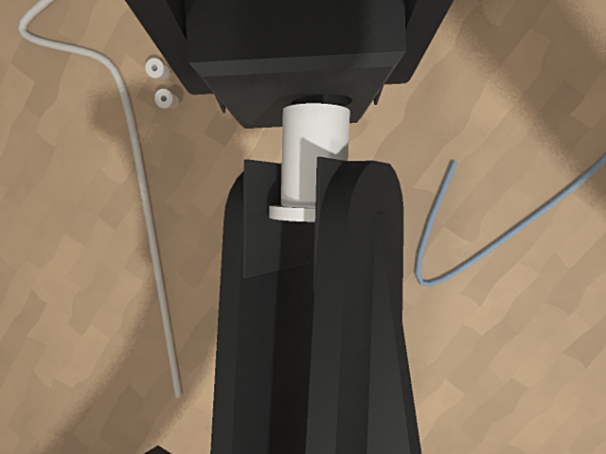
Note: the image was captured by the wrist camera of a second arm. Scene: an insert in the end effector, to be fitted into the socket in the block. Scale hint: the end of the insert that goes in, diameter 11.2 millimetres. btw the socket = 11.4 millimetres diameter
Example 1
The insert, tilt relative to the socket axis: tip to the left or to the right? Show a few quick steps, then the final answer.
Tip at [316, 111]
10 mm back along its center line: [314, 171]
If it were straight, that would be at [319, 171]
The difference has a component of 4.6 px to the left
At about 5.92 px/mm, that's 4.6 / 5.92 = 0.8 mm
Its back end leans asin(0.8 / 10) = 5° that way, so its tip points to the right
Answer: Right
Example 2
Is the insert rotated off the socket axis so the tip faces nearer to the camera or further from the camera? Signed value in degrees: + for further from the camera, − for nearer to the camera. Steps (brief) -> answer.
If it were straight, the insert would be seen about 77° from end-on
It's seen about 79° from end-on
Its back end leans 79 - 77 = 2° further from the camera, so its tip points nearer to the camera
Answer: -2
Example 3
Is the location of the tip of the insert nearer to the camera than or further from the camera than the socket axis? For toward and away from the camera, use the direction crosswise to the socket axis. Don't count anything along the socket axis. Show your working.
Tip at [316, 111], socket at [321, 102]
Gap along the axis ≈ 2.9 mm
Pushed straight in, it lands at [315, 93]
Its miss has a component of 9.6 px nearer to the camera
Scale that way ≈ 1.51 px/mm
Offset = 9.6 / 1.51 = 6.4 mm
Answer: Nearer
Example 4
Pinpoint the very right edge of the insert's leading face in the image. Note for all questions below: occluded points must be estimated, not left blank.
[349, 111]
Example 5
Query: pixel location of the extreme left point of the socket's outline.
[290, 104]
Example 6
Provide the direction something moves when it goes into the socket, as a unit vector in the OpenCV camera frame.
[-0.05, -1.00, -0.06]
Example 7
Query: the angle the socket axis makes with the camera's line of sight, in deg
76
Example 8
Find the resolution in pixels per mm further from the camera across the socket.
1.4
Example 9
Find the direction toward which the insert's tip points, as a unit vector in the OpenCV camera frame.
[0.02, -1.00, -0.09]
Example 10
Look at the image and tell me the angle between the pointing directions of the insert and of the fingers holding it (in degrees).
0
